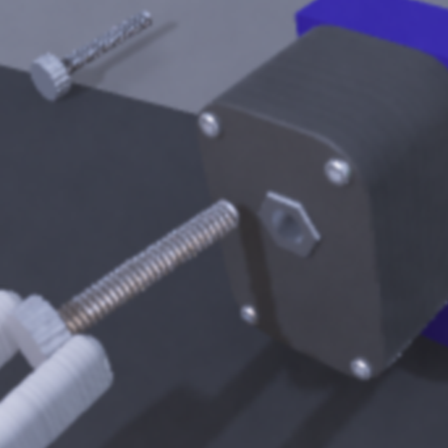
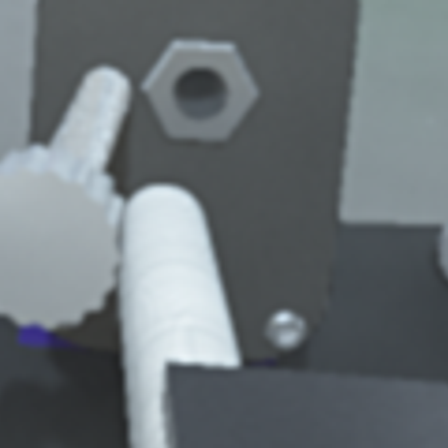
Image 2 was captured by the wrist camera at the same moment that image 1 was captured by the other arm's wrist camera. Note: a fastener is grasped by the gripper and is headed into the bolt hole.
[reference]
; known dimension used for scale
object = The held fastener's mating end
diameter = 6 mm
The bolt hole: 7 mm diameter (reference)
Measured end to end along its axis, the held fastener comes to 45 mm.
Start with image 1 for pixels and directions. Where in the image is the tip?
(229, 213)
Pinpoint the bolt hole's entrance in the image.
(287, 226)
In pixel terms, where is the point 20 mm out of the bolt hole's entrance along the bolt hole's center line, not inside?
(214, 293)
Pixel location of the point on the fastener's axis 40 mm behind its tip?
(53, 331)
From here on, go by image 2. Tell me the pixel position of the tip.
(106, 91)
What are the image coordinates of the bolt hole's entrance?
(200, 93)
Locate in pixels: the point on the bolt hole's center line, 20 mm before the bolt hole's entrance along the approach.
(219, 153)
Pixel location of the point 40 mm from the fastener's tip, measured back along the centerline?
(47, 224)
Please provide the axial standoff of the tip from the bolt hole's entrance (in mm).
2.5 mm
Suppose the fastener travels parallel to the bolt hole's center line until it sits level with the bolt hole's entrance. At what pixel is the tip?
(105, 85)
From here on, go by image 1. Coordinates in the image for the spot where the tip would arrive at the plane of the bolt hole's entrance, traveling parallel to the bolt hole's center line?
(238, 205)
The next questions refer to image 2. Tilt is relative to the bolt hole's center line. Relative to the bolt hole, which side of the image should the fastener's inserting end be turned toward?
Left
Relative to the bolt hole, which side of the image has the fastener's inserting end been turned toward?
Right
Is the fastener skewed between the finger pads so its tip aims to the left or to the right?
Right
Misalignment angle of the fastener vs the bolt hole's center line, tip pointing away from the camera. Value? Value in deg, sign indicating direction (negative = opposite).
+3
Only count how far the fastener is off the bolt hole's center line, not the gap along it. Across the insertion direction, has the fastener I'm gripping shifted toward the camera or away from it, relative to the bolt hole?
It has shifted toward the camera.
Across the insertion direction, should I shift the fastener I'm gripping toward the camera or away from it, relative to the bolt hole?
I should shift it away from the camera.
